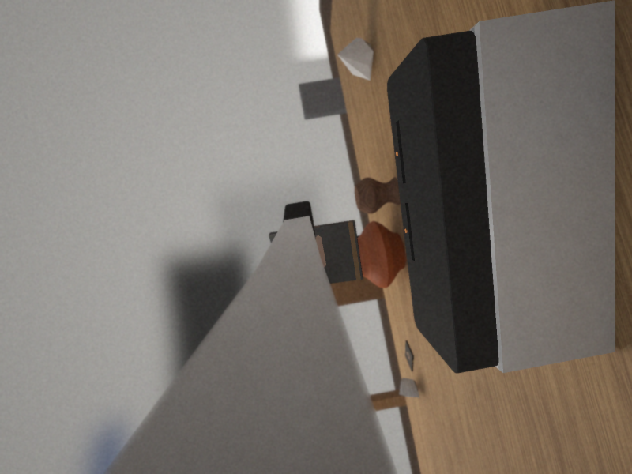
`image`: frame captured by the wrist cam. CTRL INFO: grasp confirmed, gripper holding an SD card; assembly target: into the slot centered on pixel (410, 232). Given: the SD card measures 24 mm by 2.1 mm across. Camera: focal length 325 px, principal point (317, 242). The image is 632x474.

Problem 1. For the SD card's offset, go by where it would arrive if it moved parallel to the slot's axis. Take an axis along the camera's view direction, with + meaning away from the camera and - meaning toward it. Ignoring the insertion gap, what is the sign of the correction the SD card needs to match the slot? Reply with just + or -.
+

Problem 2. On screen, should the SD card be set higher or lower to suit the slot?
higher

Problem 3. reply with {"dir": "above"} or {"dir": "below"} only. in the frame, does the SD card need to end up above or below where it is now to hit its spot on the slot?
{"dir": "above"}

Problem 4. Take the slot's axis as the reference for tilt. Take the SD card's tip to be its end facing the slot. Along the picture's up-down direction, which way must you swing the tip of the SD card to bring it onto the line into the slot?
Upward

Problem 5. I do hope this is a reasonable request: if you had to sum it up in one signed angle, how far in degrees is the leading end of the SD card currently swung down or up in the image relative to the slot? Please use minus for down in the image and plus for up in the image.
-2°

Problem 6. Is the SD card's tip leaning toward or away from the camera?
It's leaning toward the camera.

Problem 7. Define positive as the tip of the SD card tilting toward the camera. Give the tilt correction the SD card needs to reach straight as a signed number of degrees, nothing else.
-8
